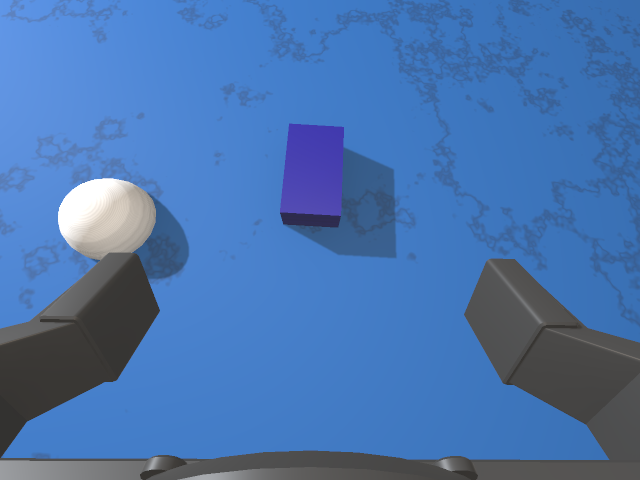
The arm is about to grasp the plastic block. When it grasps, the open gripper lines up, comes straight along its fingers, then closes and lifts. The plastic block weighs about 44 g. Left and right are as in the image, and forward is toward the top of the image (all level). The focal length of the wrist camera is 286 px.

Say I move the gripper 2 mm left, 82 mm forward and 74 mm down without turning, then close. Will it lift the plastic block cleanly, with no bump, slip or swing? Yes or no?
Yes
